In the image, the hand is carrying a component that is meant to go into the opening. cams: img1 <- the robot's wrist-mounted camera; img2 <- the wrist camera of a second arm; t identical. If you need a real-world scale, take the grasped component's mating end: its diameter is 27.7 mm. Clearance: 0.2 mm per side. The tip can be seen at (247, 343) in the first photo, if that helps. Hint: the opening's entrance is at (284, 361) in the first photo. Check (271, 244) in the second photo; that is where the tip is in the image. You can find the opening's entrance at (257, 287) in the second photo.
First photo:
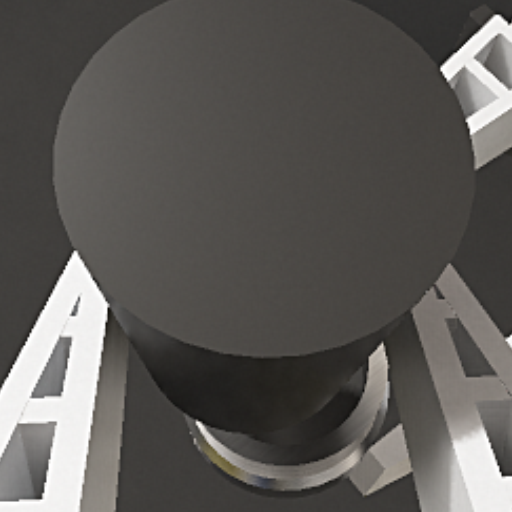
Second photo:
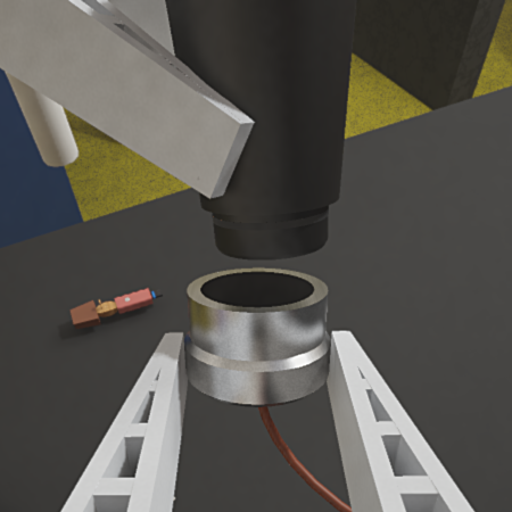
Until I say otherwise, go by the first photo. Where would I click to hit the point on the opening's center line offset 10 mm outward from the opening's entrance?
(284, 342)
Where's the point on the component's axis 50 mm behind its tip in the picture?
(259, 213)
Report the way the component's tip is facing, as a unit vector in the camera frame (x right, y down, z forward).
[-0.02, 0.40, 0.92]
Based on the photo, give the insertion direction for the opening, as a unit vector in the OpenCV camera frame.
[0.04, 0.43, 0.90]
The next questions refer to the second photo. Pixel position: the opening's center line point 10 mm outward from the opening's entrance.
(257, 247)
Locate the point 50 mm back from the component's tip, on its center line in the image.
(260, 4)
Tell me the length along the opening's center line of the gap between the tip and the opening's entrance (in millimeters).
10 mm
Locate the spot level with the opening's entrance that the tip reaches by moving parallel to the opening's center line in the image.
(270, 281)
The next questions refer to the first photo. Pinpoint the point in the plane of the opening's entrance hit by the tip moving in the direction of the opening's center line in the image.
(249, 361)
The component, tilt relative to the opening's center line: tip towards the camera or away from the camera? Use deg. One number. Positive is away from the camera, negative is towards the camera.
2
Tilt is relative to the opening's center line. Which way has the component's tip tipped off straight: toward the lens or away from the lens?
Away from the lens, by 2°.
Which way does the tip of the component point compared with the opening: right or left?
Left
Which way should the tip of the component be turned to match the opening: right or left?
Right
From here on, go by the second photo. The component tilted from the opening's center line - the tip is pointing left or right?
right
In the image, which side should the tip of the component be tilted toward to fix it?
Left
